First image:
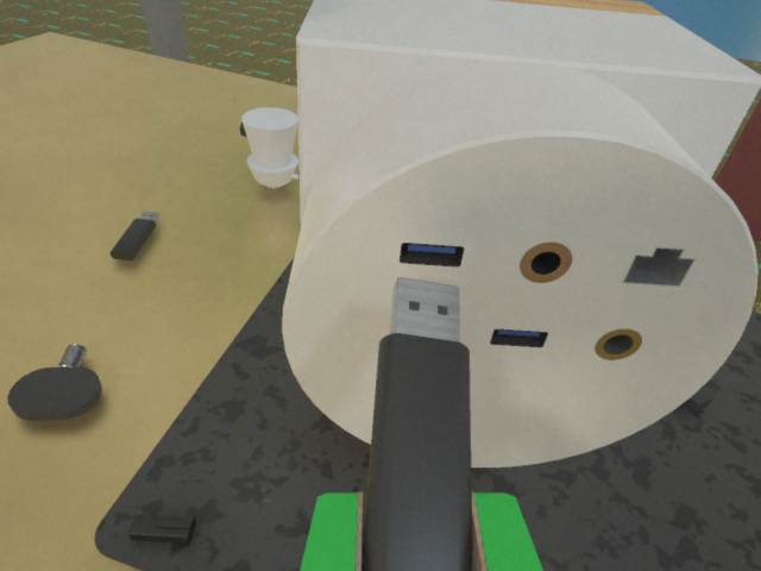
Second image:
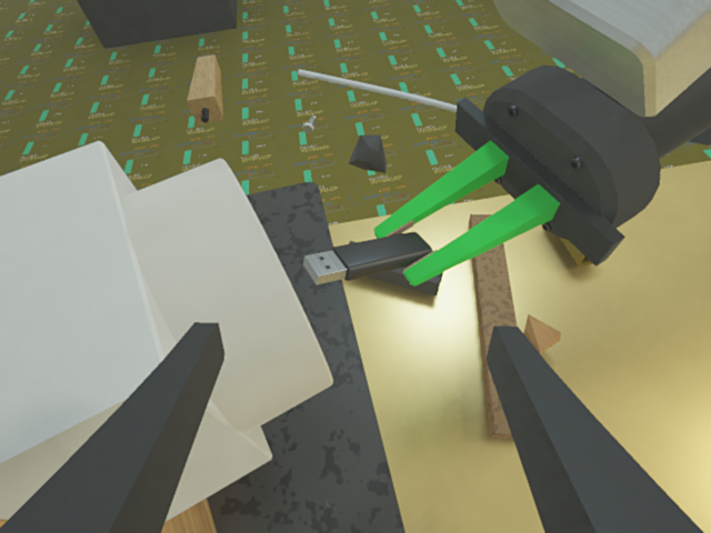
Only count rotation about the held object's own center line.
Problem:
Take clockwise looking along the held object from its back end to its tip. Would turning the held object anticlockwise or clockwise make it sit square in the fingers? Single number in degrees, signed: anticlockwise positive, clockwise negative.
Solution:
11
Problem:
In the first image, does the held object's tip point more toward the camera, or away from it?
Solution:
away
